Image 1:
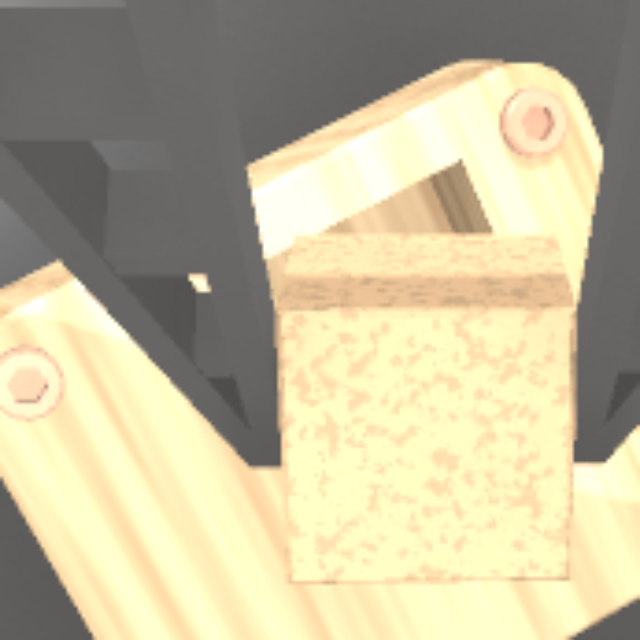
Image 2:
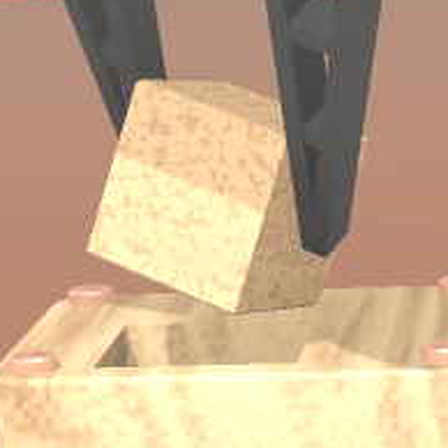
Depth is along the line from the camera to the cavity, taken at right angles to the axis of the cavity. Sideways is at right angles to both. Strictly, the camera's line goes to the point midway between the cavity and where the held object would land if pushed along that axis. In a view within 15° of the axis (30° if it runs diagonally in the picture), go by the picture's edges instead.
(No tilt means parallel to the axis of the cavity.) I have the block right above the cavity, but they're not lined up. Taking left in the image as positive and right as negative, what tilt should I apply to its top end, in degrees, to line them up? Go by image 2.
19°
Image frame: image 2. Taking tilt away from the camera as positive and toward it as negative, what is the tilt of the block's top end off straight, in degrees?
-2°
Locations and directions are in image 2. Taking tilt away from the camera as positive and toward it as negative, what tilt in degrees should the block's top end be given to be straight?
+2°
